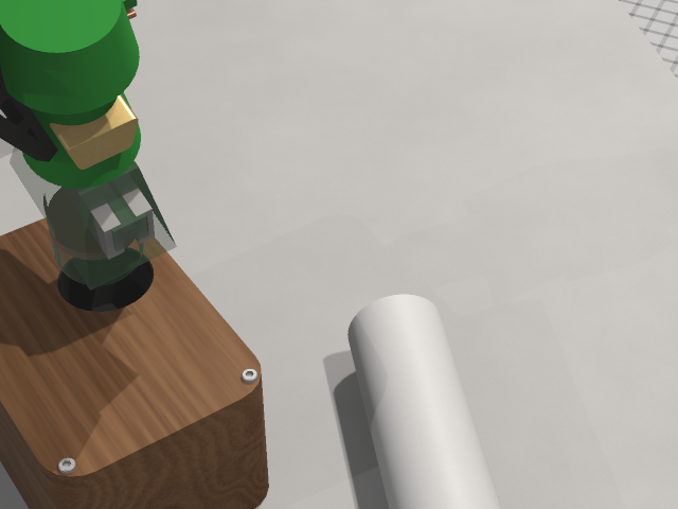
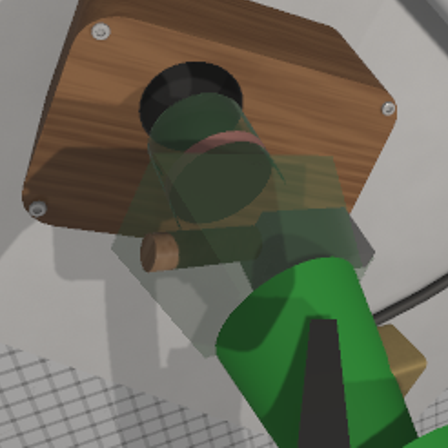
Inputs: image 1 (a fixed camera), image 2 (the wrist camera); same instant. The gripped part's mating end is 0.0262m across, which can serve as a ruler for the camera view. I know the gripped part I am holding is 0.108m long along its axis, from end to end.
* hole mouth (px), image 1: [105, 277]
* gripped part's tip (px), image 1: [99, 249]
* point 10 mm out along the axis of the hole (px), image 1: [101, 253]
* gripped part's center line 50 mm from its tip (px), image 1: [83, 152]
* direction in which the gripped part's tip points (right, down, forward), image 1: [-0.07, 0.51, 0.86]
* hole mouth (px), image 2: [192, 107]
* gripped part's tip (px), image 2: [195, 130]
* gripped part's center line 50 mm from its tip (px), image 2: [275, 287]
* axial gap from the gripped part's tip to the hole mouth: 11.8 mm
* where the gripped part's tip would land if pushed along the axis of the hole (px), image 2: [191, 108]
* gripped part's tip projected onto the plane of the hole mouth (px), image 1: [104, 277]
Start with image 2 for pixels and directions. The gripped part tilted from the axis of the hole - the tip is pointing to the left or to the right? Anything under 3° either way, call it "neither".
left
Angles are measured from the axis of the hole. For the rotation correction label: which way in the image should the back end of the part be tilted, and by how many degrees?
Left, 11°
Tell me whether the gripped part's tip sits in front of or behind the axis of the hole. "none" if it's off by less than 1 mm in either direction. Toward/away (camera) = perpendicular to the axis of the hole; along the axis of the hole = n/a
none
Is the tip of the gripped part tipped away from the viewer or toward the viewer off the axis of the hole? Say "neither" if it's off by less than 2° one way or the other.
toward
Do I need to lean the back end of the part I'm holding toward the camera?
Yes.
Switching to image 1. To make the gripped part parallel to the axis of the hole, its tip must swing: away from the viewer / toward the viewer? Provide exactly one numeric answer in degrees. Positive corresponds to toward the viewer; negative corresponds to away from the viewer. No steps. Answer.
17
